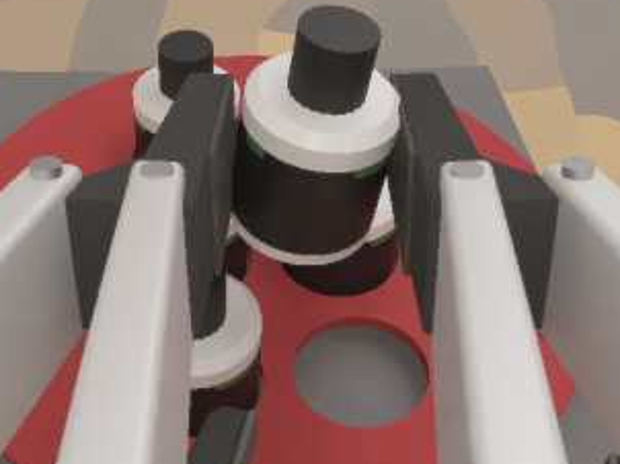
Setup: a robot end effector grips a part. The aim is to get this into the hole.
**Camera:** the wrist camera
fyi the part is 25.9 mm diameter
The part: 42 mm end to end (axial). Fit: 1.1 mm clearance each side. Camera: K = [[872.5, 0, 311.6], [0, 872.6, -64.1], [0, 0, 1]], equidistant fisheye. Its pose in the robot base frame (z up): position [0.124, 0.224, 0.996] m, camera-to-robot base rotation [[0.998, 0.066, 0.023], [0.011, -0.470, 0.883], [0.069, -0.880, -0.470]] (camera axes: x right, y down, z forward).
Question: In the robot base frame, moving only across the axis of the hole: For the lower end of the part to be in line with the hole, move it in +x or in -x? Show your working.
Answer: Move right ≈ 15.9 mm, along [0.99, -0.11, 0.00]
Move away from the camera ≈ -6.5 mm, along [0.11, 0.99, 0.00]
x: 15.9 × 0.99 + -6.5 × 0.11 = 15.0 mm
Answer: +x

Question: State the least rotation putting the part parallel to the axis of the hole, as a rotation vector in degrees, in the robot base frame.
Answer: [0, -5, 0]

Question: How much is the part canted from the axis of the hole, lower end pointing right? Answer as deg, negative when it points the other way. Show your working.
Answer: Lower end at [298, 218]
30 mm back along its center line: [326, 90]
If it were straight, that would be at [309, 89]
The difference has a component of 16.7 px right
At about 6.26 px/mm, that's 16.7 / 6.26 = 2.7 mm
Its back end leans asin(2.7 / 30) = 5° that way, so its lower end points left
Answer: -5

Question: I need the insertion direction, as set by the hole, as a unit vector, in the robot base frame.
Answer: [0.00, 0.00, -1.00]

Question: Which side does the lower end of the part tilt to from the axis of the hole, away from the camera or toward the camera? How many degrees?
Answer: Toward, 1 deg

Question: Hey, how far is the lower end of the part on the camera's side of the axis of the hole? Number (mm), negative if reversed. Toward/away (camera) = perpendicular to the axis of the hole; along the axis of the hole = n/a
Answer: -6.5

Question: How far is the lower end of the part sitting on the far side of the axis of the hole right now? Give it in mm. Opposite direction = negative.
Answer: +6.5
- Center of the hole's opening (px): [361, 370]
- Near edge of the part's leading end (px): [290, 262]
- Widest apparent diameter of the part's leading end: 121 px
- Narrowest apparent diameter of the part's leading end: 85 px
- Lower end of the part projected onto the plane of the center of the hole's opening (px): [288, 335]
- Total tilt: 5 deg
